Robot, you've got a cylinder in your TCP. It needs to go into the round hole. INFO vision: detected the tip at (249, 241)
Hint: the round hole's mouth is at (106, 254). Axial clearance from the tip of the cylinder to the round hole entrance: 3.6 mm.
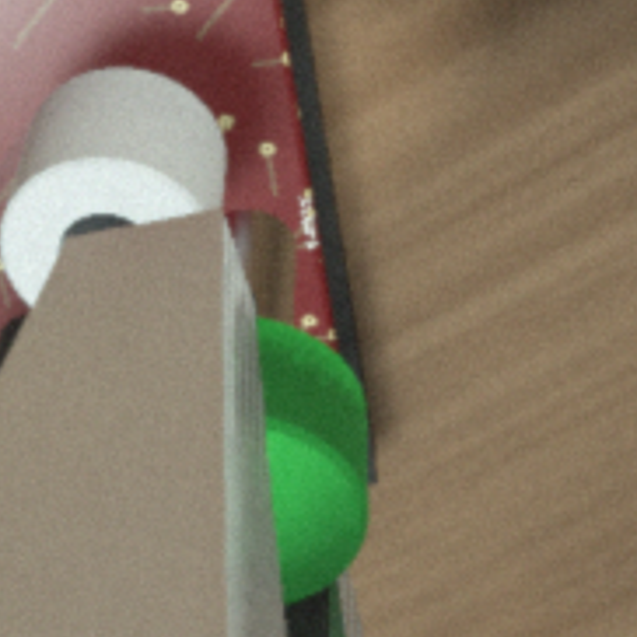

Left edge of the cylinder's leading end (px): (215, 237)
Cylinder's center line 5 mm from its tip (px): (246, 280)
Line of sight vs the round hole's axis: 34°
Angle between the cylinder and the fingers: 1°
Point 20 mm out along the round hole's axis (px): (76, 417)
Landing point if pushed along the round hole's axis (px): (251, 215)
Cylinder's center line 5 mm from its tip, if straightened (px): (247, 279)
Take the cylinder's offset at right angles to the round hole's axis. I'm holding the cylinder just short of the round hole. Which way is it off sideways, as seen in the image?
Right.
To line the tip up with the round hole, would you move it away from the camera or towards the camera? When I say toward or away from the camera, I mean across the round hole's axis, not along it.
Away
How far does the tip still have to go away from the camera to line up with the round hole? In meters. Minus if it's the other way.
0.005
